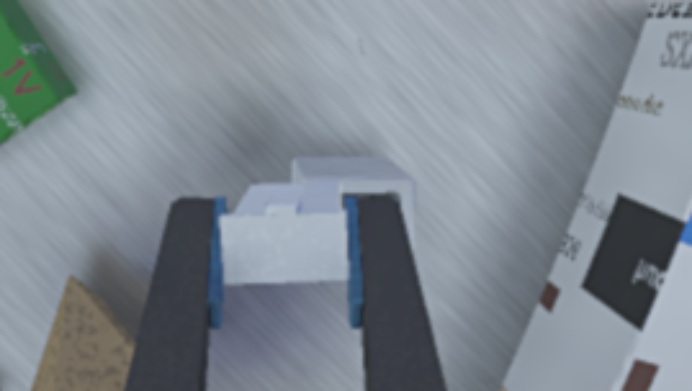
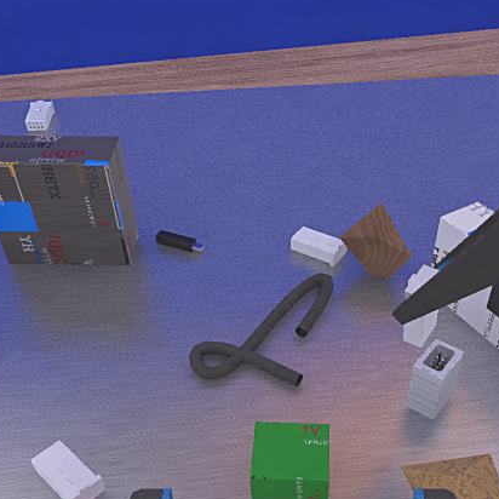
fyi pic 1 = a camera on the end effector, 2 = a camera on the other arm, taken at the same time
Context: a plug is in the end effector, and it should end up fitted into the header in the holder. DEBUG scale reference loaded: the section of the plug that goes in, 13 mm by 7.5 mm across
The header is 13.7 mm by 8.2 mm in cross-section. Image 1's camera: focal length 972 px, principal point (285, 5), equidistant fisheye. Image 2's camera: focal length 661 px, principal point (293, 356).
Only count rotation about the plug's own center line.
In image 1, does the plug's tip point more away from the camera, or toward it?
Away

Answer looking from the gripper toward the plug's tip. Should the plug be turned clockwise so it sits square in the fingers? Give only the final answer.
Yes
